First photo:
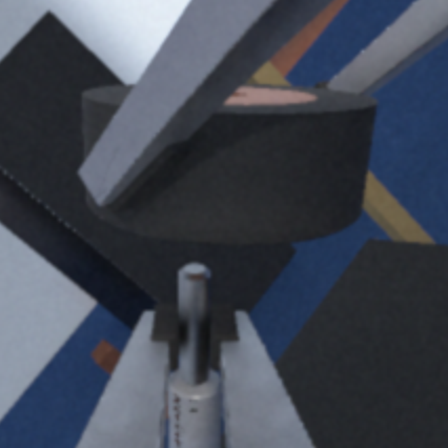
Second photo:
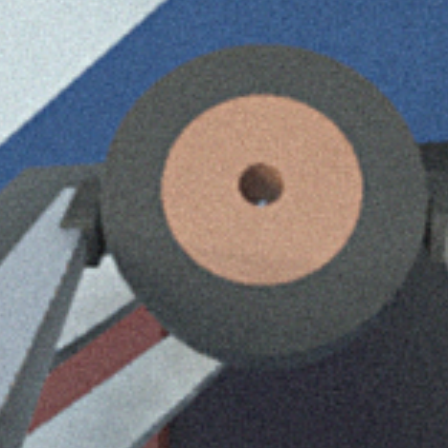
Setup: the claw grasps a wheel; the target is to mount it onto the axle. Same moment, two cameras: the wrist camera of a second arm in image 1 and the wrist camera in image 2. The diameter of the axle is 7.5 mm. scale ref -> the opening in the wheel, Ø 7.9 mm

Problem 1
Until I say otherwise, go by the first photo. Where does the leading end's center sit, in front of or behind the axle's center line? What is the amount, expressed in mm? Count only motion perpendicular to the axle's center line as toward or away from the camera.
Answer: in front, 5.5 mm
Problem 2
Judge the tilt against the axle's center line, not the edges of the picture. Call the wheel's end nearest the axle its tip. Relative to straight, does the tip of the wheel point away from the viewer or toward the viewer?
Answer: toward
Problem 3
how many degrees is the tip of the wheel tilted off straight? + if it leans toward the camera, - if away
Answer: +2°
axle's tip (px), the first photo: (194, 268)
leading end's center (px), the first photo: (221, 199)
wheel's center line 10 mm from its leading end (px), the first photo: (224, 151)
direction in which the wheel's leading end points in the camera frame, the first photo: [-0.02, 0.94, 0.35]
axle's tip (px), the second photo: (273, 209)
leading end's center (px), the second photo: (263, 220)
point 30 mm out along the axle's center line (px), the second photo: (265, 161)
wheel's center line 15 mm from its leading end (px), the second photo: (261, 196)
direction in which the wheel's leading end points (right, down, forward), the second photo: [0.07, 0.44, 0.89]
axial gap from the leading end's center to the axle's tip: 18.5 mm
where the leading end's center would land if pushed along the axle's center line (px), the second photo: (268, 244)
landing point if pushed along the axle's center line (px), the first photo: (220, 279)
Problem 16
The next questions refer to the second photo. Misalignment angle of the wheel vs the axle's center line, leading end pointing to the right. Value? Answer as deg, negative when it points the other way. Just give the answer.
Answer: -3
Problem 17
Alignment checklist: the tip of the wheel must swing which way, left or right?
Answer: right
